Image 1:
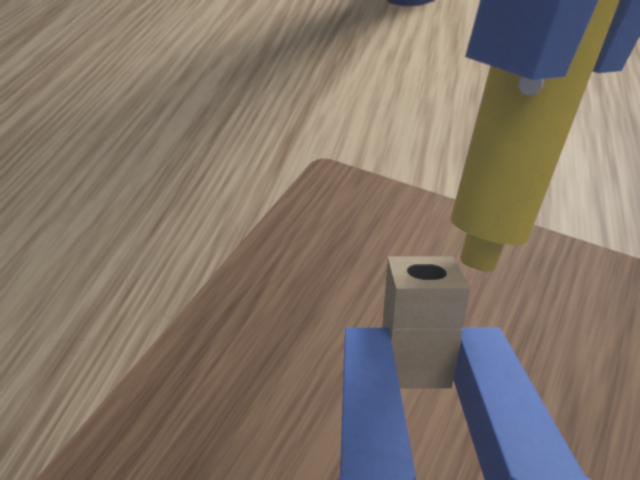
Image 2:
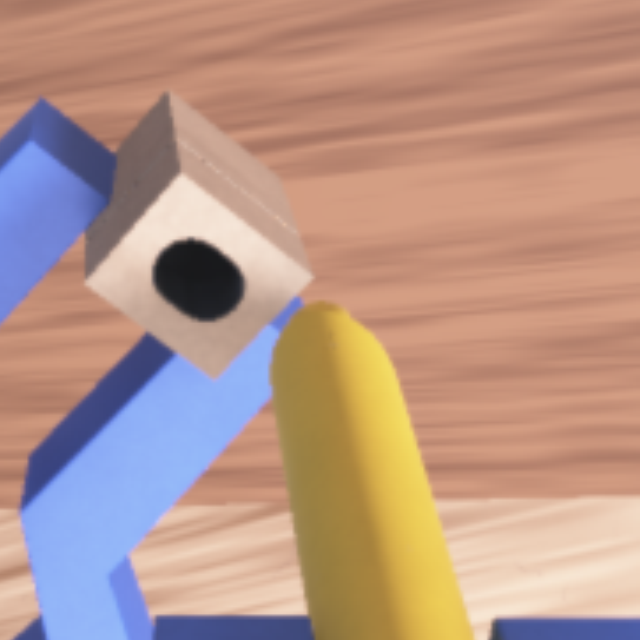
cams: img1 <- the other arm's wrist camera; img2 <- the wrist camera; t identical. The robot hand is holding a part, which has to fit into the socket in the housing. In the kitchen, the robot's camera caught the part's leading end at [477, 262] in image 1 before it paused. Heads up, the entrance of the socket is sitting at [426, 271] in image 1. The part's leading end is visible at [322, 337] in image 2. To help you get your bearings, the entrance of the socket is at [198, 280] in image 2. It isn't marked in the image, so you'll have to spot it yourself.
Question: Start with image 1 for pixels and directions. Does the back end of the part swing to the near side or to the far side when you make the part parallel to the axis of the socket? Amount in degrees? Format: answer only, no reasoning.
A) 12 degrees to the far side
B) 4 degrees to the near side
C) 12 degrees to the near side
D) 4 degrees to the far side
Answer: D
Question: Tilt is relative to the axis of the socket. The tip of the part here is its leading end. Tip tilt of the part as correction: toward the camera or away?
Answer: As correction, the tip should be tilted 4° toward the camera.
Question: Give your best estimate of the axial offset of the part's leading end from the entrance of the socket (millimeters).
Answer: 0.5 mm
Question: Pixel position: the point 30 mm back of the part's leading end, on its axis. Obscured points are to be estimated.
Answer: [528, 100]
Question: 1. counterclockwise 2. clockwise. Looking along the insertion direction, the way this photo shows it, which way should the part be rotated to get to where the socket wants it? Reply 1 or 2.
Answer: 1
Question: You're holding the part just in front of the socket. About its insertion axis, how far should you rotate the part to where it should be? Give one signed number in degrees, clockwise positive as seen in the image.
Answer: -30°
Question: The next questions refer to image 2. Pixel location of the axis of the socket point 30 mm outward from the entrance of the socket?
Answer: [229, 477]
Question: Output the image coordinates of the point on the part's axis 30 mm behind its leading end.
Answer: [383, 600]
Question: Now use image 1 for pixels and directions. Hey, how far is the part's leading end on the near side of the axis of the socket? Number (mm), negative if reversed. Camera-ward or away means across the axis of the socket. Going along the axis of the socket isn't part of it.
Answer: -5.5
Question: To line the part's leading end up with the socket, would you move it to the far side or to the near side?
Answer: near side
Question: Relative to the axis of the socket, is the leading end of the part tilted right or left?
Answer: left
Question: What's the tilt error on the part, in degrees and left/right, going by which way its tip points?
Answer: 5° left
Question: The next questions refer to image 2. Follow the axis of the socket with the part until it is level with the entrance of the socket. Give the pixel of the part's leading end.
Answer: [321, 334]
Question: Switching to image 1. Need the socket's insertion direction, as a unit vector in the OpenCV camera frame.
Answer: [0.00, 0.89, 0.46]
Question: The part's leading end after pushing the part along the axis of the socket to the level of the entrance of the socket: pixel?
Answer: [477, 264]
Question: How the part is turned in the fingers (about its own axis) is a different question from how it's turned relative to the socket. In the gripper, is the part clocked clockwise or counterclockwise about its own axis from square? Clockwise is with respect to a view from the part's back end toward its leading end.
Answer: counterclockwise
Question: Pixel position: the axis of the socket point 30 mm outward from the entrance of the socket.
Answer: [448, 102]
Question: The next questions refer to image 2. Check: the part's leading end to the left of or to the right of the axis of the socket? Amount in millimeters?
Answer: right, 7.8 mm
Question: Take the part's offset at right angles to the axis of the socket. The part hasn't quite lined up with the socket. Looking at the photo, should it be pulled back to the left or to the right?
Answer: It should be pulled back to the left.
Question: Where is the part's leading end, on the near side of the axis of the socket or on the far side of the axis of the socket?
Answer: far side
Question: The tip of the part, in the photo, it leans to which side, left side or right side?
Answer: right
